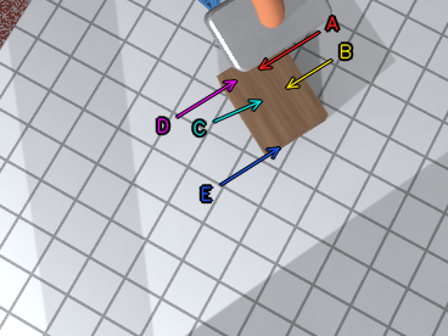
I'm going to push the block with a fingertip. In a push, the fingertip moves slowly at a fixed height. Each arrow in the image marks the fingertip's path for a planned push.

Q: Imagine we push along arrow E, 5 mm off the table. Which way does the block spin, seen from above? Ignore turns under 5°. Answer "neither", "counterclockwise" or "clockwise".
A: counterclockwise
